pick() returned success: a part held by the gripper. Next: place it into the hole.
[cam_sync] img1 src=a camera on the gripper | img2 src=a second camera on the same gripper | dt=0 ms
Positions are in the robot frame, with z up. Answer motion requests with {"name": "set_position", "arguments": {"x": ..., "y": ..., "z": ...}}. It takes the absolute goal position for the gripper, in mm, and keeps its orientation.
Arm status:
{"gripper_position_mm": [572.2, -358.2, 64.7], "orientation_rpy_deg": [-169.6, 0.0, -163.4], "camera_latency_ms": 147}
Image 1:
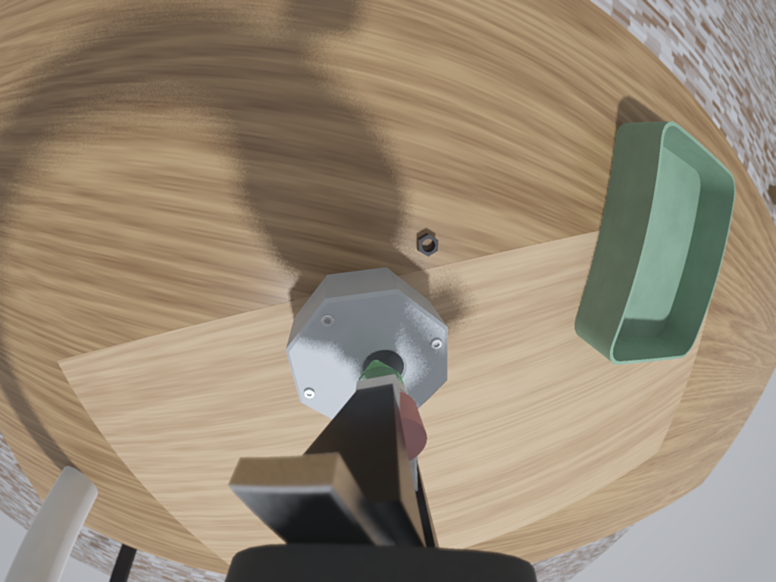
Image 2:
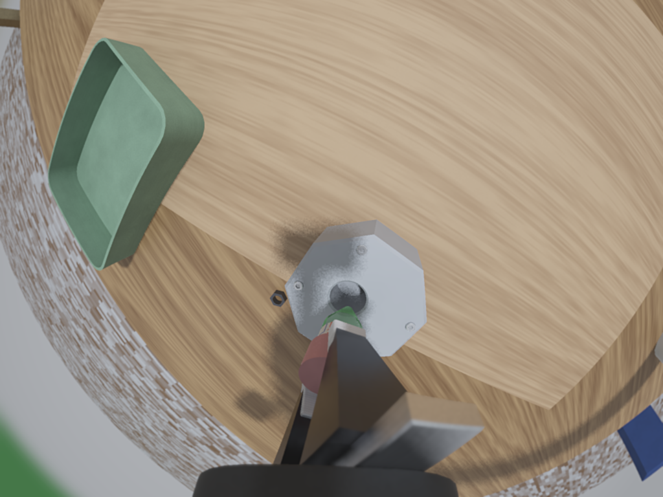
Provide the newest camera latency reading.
147 ms
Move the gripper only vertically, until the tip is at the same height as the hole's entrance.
{"name": "set_position", "arguments": {"x": 572.2, "y": -358.2, "z": 63.3}}
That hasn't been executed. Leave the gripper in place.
{"name": "set_position", "arguments": {"x": 572.2, "y": -358.2, "z": 64.7}}
